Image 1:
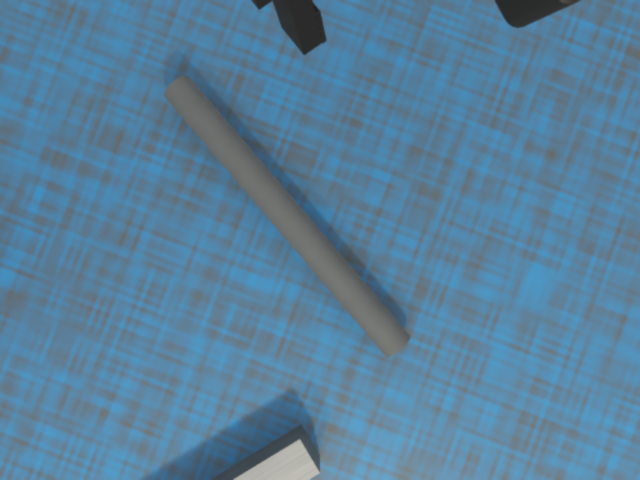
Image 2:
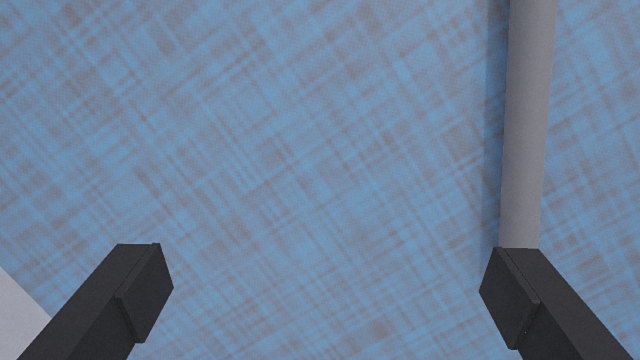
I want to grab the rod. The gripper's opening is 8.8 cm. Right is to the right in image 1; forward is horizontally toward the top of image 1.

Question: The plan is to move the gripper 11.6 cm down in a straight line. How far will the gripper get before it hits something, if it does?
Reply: About 9.1 cm
